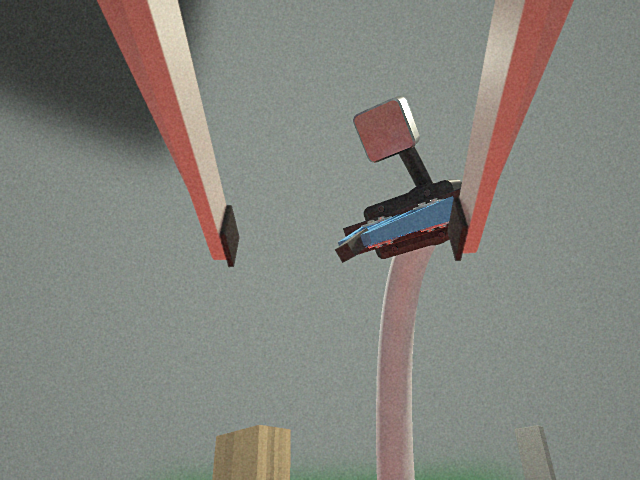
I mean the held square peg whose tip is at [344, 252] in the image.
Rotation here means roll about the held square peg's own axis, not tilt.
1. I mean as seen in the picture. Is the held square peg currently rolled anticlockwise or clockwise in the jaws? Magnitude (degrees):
anticlockwise, 10°
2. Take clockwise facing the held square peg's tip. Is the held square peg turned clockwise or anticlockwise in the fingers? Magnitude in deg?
anticlockwise, 10°
